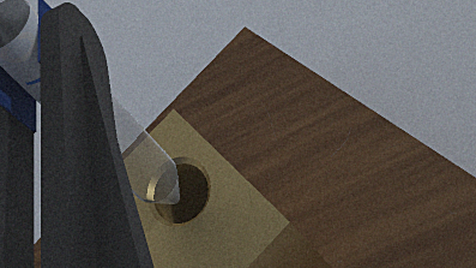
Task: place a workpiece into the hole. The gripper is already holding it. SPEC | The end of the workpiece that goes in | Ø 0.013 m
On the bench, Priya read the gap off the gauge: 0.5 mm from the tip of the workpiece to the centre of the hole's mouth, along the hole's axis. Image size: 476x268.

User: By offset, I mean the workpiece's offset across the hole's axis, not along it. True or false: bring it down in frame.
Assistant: False
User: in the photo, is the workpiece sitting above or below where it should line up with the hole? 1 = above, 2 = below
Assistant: 2
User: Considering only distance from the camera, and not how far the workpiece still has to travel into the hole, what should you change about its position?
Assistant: Move it farther from the camera
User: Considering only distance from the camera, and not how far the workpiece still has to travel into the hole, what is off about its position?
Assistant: It is too close to the camera
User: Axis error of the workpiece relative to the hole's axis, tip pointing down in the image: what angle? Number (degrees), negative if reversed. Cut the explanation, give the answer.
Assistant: +2
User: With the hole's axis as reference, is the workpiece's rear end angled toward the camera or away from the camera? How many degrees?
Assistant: 1 degree toward
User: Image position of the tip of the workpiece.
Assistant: [174, 198]
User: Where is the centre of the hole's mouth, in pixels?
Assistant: [178, 190]
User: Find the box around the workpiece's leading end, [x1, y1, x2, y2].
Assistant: [168, 192, 179, 204]
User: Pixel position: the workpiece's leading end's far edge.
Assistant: [170, 194]
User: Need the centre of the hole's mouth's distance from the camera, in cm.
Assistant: 18.3 cm
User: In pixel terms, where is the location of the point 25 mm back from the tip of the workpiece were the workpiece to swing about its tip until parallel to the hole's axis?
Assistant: [125, 152]
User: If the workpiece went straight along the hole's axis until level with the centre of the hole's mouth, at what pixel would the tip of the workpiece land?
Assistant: [175, 198]
